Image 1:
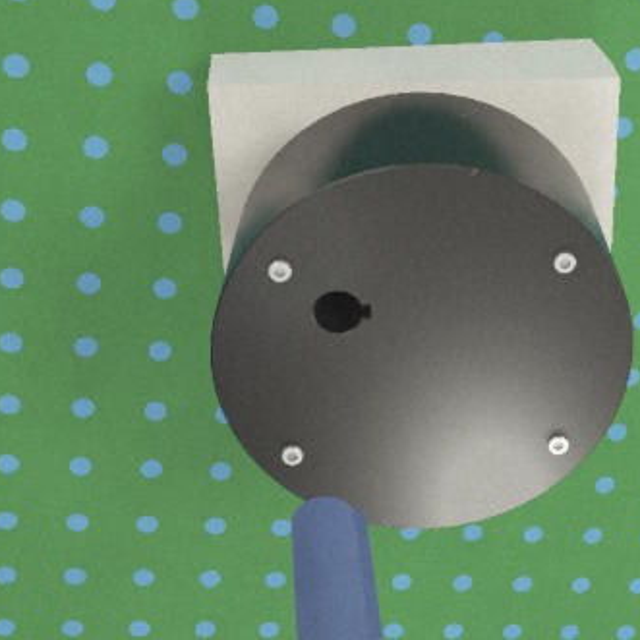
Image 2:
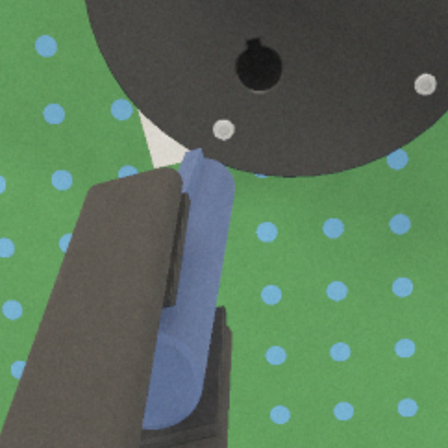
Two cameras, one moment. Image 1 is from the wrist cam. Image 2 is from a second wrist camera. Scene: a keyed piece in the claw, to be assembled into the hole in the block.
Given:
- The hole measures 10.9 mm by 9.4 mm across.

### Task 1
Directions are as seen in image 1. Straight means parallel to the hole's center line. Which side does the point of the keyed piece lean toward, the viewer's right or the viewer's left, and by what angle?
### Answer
The viewer's left, 6.1°
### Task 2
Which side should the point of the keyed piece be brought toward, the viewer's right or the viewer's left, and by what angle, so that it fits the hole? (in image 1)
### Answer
The viewer's right, 6.1°
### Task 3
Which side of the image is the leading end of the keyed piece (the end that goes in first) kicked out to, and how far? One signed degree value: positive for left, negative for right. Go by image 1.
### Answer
6.1°
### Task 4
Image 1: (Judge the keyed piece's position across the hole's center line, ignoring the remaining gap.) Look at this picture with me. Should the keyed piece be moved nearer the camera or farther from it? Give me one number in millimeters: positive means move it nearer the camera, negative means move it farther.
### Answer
-7.5 mm
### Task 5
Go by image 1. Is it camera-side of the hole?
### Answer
Yes.
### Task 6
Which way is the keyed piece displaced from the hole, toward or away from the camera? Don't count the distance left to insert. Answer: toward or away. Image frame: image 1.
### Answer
toward
